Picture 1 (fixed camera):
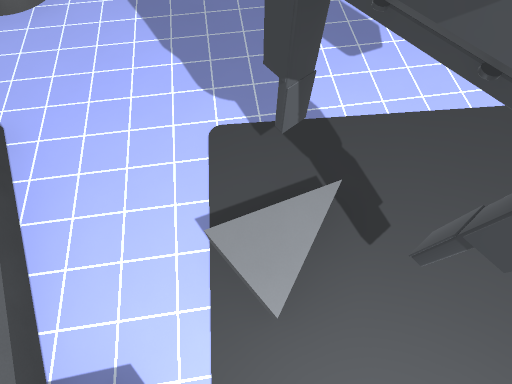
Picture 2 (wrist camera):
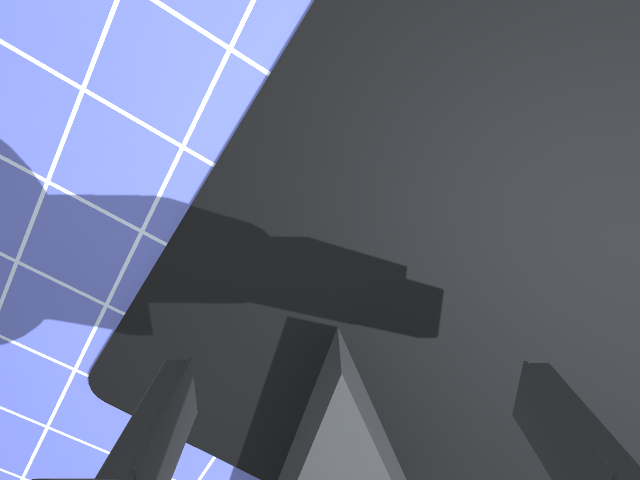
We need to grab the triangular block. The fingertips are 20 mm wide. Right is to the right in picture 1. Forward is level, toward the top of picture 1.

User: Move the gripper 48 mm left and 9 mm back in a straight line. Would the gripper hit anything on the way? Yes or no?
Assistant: No
